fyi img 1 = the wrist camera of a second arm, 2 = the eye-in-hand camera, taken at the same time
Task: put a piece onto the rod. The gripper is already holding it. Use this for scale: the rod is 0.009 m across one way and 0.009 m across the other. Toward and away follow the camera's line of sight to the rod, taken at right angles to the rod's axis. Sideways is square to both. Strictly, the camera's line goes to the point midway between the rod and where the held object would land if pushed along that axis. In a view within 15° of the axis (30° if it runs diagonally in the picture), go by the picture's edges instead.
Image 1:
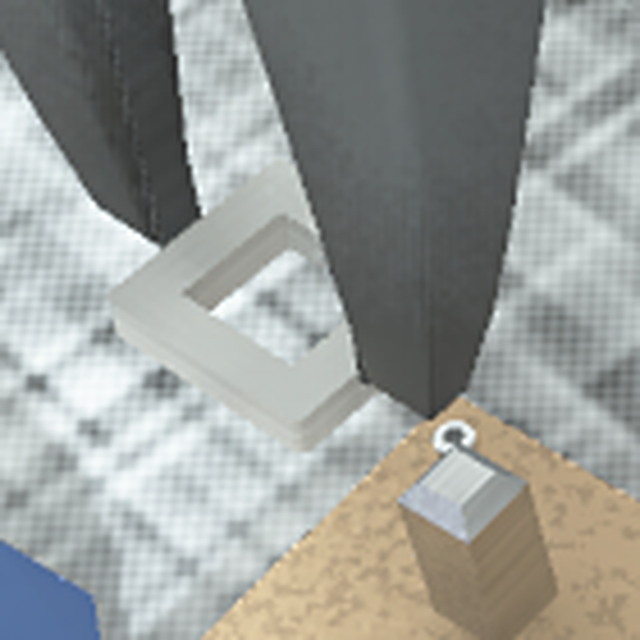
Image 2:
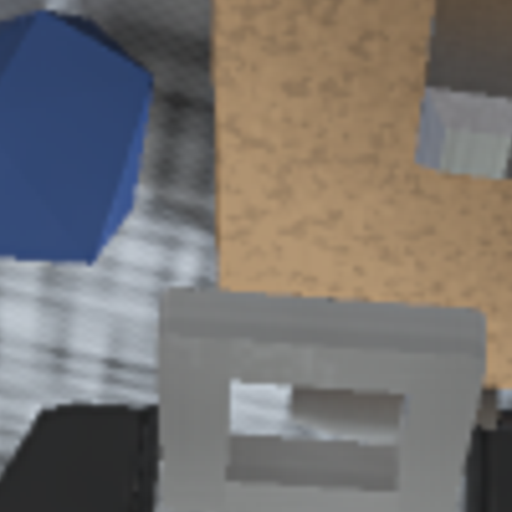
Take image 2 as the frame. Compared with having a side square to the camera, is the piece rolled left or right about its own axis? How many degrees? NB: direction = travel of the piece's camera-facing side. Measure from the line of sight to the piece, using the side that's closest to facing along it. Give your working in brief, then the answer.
Across its leading end, its midline runs from (164,379) to (467,400)
Square to the camera, that would run from (164,381) to (468,398)
So it's rolled about 1° right
Answer: right, 1°
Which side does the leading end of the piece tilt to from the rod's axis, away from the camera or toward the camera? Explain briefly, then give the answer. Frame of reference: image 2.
If it were straight, the piece would be seen about 59° from end-on
It's seen about 54° from end-on
Its tail end leans 59 - 54 = 5° toward the camera, so its leading end points away from the camera
Answer: away
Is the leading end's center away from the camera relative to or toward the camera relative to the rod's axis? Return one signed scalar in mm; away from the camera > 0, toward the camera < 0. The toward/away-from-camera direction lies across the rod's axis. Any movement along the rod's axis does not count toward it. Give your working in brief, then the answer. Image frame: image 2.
Image 2: leading end at (317,390), rod at (475,154)
Image 1: leading end at (294,323), rod at (458,477)
Let g be the gap along the axis, d the offset away from image 2's camera, and s the offset to the right in image 2
s ≈ -9.7 mm
In image 2 it looks 18.1 mm out along the axis: 0.77 g + 0.63 d + 0.03 s = 18.1
In image 1 it looks 16.5 mm out along the axis: 0.66 g - 0.45 d - 0.6 s = 16.5
Solving: g = 19.7 mm, d = 5.1 mm
Answer: 5.1
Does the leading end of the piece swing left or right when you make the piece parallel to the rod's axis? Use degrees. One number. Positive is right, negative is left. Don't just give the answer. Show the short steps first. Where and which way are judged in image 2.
Leading end at (317,390)
10 mm back along its center line: (311,504)
If it were straight, that would be at (300,509)
The difference has a component of 10.7 px right
At about 14.06 px/mm, that's 10.7 / 14.06 = 0.8 mm
Its tail end leans asin(0.8 / 10) = 5° that way, so its leading end points left
Answer: 5
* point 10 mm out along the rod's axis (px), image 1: (435,406)
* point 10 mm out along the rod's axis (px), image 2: (464,260)
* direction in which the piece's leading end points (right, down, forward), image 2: [0.01, -0.86, 0.52]
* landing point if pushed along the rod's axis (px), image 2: (346,180)
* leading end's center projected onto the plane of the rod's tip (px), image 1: (346,468)
